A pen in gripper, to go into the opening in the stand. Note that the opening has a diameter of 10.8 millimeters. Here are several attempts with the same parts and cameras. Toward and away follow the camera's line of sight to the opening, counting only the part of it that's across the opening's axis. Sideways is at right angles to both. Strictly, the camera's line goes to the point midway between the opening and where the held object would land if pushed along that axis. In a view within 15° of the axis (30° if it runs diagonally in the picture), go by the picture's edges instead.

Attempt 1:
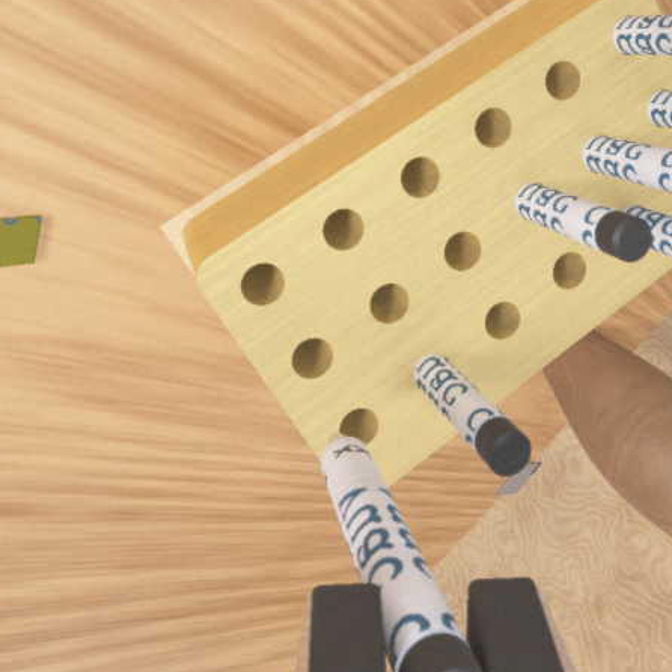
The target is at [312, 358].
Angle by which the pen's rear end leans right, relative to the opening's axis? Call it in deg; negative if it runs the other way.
-2

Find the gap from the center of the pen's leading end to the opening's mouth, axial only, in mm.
22.5 mm

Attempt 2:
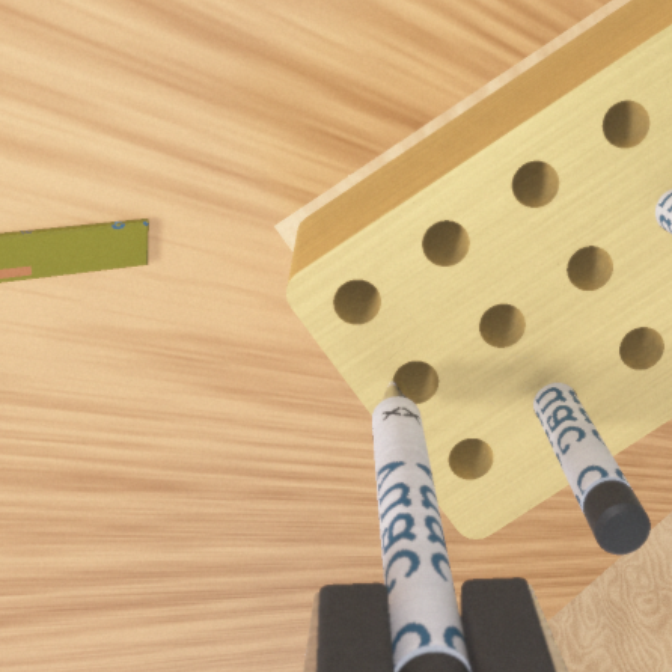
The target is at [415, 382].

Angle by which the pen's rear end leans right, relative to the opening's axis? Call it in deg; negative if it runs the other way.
0

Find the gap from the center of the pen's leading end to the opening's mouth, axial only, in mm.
0.1 mm

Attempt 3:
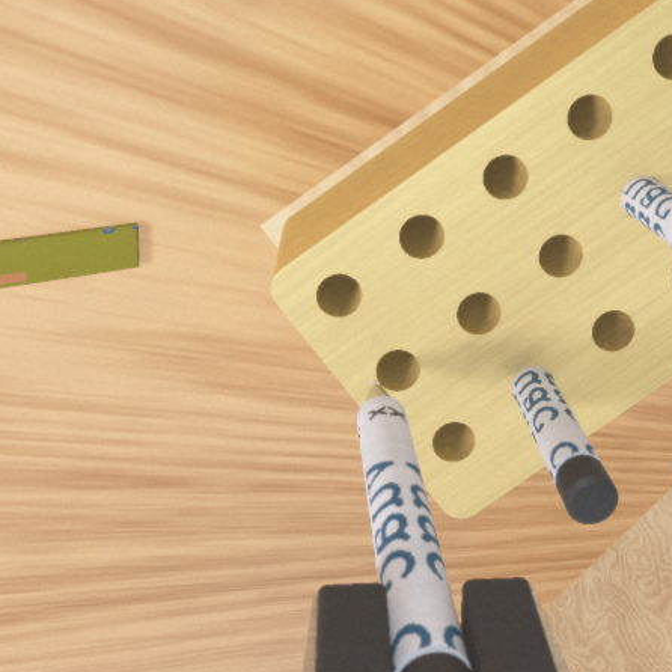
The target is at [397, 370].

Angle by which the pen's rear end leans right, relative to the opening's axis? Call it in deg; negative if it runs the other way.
2

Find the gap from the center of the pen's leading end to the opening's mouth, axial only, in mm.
8.8 mm

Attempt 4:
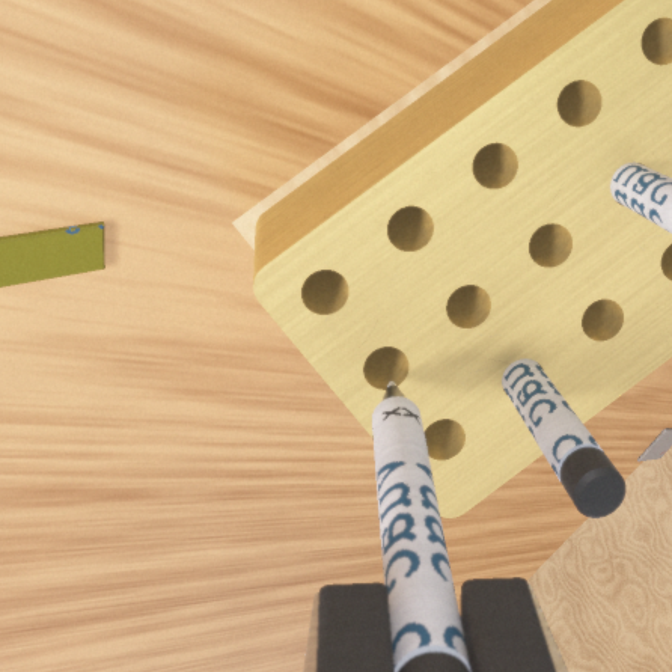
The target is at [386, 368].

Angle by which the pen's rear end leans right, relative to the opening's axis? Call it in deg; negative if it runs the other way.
-5

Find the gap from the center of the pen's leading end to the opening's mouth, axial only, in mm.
3.0 mm

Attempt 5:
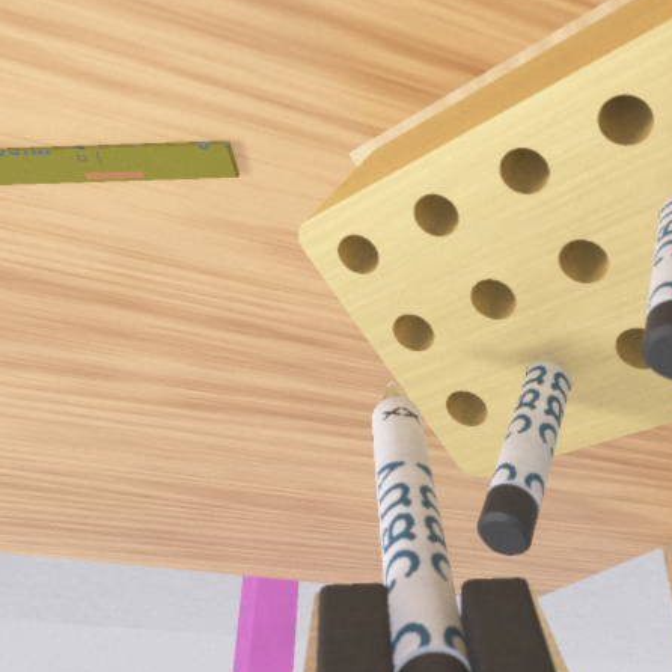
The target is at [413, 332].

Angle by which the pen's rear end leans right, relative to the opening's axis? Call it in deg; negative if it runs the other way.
16

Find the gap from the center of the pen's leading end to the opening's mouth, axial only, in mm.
15.3 mm

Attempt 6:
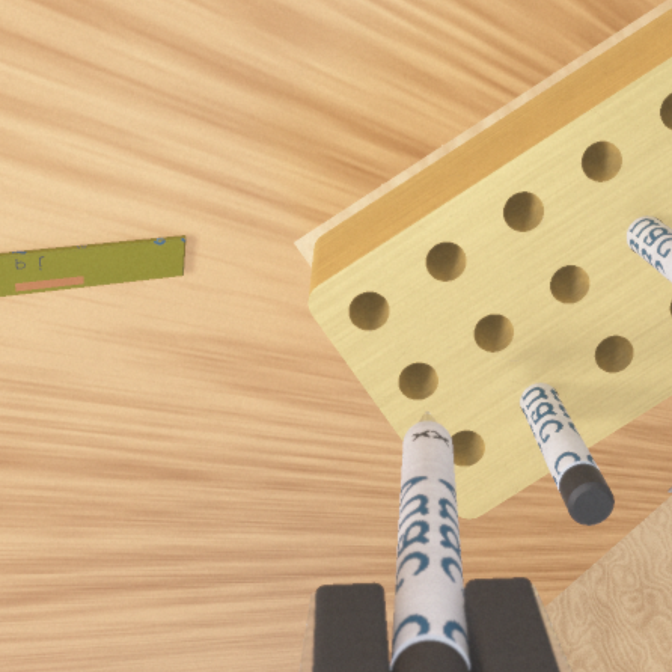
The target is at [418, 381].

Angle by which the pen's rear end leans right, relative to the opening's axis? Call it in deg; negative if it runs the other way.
-5

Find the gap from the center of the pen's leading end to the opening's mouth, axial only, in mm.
27.9 mm
